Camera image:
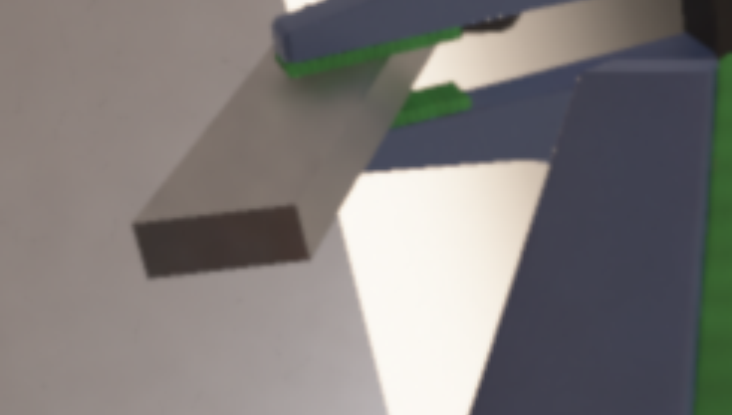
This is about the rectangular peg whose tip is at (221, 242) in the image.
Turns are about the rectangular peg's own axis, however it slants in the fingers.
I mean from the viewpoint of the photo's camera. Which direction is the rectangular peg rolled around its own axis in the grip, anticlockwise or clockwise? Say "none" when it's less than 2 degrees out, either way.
anticlockwise
